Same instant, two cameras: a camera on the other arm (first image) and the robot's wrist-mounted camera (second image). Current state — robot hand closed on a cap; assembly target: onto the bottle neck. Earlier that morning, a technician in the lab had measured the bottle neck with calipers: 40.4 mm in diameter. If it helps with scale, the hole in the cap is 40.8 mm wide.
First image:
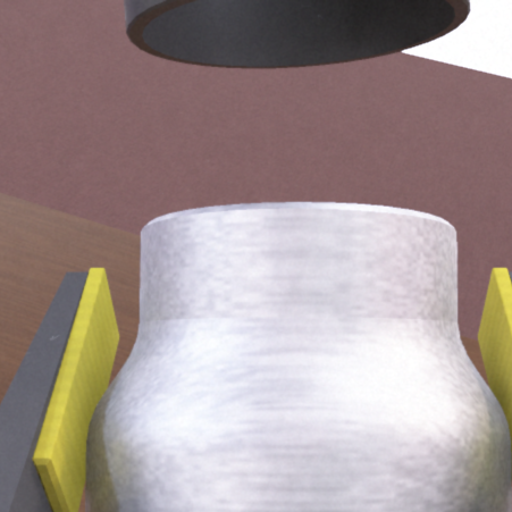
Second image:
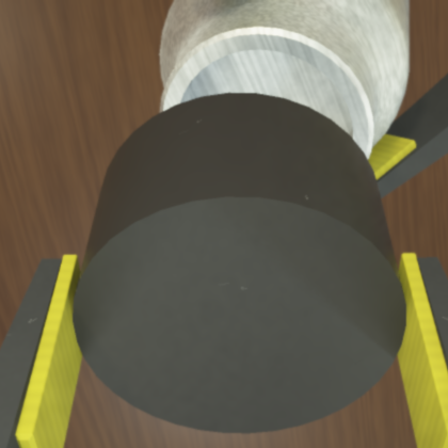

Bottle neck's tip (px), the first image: (298, 230)
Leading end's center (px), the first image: (298, 32)
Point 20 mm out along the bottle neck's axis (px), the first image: (298, 80)
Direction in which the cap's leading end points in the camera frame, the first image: [0.06, 0.99, 0.09]
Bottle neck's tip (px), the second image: (263, 134)
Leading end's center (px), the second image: (239, 219)
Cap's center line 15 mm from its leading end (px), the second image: (239, 281)
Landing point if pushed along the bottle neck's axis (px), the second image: (263, 134)
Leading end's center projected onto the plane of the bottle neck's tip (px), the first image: (298, 230)

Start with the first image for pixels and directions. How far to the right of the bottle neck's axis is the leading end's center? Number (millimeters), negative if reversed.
0

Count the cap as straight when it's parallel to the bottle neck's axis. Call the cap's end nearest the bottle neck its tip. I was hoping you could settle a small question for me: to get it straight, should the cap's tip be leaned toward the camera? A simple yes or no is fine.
Yes

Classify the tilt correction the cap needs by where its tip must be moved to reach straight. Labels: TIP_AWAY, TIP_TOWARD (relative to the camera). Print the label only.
TIP_TOWARD
